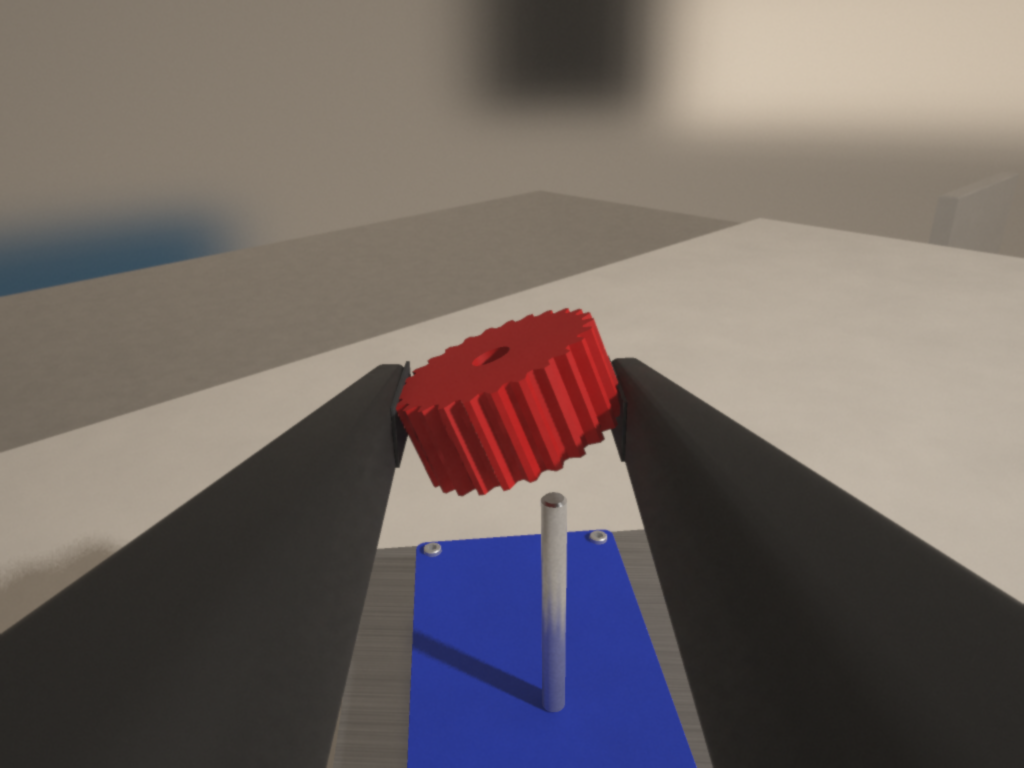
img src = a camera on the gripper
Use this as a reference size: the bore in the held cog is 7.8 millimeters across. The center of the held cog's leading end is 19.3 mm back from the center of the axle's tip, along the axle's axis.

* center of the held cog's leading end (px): (525, 435)
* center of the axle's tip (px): (553, 497)
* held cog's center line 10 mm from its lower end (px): (506, 391)
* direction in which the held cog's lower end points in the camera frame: [0.38, 0.87, 0.33]
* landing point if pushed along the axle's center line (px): (526, 516)
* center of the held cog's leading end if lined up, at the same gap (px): (554, 418)

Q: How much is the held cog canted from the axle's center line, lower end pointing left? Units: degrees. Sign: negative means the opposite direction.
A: -20.8

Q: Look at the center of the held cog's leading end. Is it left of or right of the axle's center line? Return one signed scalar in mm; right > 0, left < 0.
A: -5.8

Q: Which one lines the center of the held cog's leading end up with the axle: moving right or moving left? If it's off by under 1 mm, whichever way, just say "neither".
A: right

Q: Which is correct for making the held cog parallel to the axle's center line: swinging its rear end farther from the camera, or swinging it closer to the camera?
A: closer

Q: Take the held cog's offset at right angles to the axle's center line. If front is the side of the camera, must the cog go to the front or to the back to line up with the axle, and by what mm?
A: To the back, 6.9 mm.

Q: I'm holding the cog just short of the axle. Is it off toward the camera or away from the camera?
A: It's off toward the camera.
